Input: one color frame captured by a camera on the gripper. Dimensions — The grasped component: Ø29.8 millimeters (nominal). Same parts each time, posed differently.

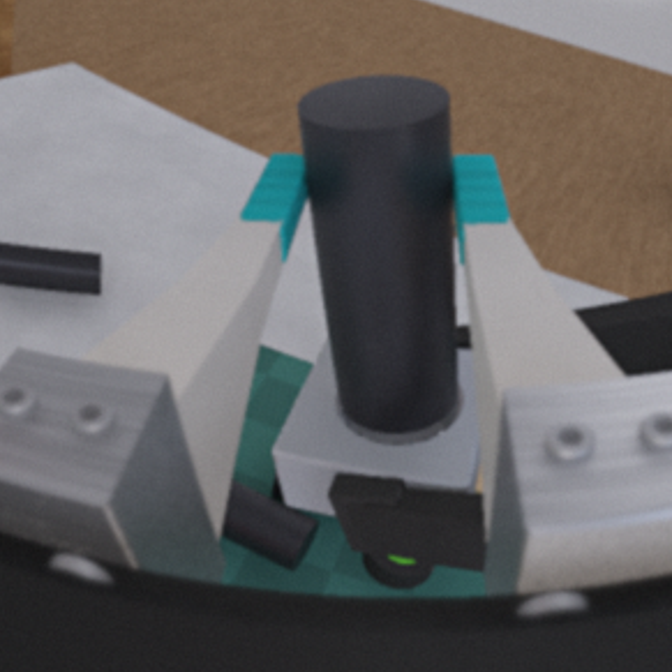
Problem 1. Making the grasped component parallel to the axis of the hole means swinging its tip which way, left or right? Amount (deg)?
1.7° left

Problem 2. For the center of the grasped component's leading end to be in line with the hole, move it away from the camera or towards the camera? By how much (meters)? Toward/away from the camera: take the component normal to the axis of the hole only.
0.003 m away

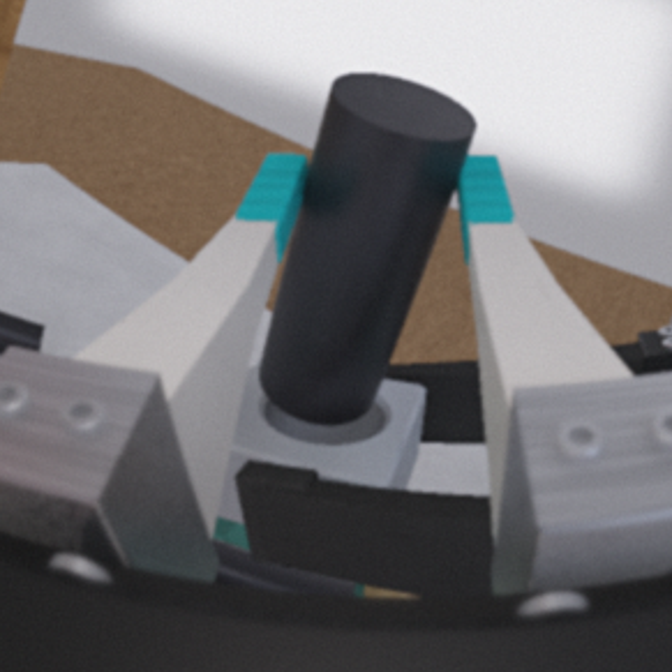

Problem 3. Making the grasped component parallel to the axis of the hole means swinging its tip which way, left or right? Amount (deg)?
9.7° right

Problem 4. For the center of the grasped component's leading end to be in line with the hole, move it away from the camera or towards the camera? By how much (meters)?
0.003 m towards
